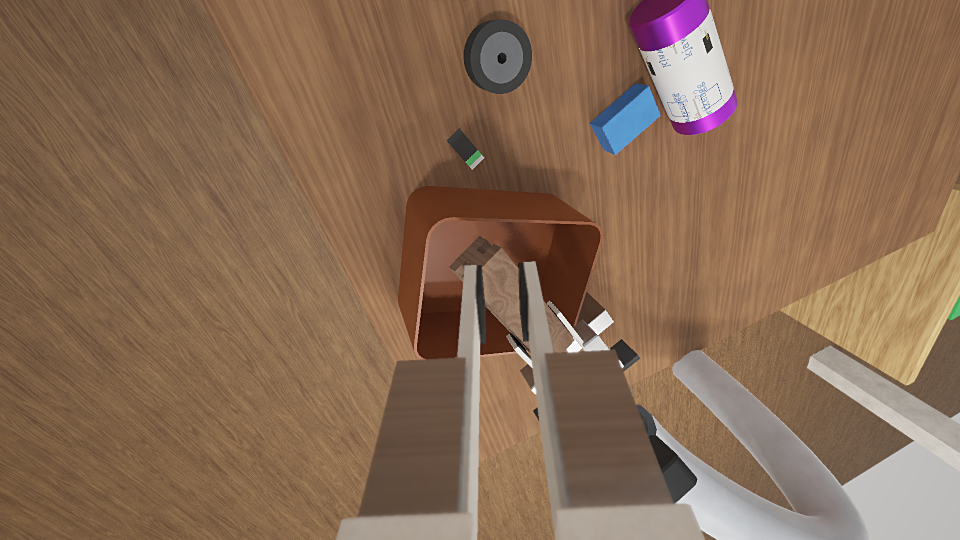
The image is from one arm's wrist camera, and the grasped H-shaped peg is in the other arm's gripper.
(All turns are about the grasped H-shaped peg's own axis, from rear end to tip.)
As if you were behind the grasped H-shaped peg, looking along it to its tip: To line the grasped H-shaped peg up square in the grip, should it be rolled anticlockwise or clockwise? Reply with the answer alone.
anticlockwise
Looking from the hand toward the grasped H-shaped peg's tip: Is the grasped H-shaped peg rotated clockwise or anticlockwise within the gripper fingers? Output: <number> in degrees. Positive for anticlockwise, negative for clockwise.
-11.0
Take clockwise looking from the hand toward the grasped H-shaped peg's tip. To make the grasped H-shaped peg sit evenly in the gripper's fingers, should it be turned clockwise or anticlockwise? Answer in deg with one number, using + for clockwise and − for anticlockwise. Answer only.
-11.0
